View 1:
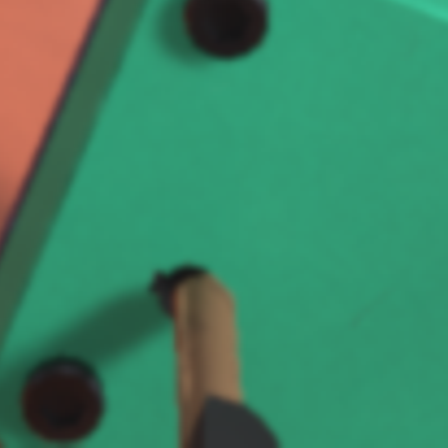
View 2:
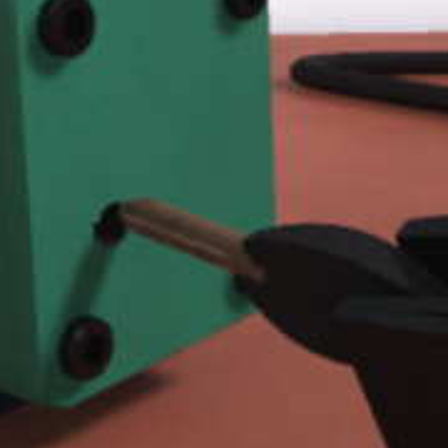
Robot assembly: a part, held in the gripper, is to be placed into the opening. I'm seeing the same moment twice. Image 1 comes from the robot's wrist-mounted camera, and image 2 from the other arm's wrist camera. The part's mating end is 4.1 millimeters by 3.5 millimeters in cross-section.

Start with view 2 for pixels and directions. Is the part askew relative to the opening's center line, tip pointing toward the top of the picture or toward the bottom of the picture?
up

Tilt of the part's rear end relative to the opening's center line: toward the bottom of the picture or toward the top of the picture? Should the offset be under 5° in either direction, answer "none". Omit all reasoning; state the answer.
down

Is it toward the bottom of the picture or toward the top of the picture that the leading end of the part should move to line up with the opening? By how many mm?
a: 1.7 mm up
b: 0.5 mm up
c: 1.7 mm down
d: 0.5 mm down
c

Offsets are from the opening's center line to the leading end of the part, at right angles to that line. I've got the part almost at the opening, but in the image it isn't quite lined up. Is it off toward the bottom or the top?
top

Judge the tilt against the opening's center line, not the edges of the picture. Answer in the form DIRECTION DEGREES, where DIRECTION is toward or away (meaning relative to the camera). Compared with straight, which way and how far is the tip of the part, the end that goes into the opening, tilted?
toward 10

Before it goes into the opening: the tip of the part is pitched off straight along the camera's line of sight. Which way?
Toward the lens
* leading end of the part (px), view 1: (206, 283)
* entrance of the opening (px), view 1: (188, 294)
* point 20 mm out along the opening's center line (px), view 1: (193, 447)
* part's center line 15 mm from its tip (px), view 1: (215, 441)
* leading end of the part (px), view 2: (124, 208)
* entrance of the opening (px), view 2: (113, 225)
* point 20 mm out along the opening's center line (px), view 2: (290, 263)
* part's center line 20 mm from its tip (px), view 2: (313, 282)
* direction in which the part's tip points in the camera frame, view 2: [-0.81, -0.24, 0.53]
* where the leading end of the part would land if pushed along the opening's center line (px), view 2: (117, 207)
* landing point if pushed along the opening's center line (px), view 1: (206, 277)
